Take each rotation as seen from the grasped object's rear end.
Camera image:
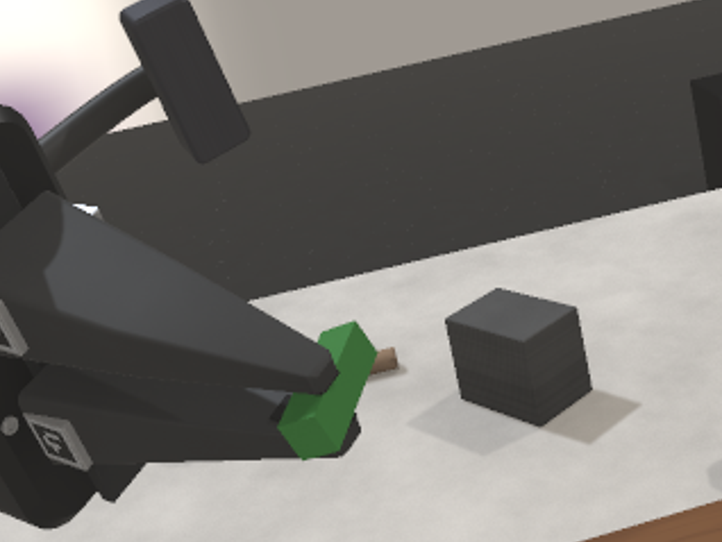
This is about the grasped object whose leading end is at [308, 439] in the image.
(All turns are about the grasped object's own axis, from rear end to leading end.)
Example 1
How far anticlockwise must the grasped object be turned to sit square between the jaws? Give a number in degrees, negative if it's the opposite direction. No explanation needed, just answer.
17
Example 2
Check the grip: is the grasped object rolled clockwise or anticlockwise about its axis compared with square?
clockwise
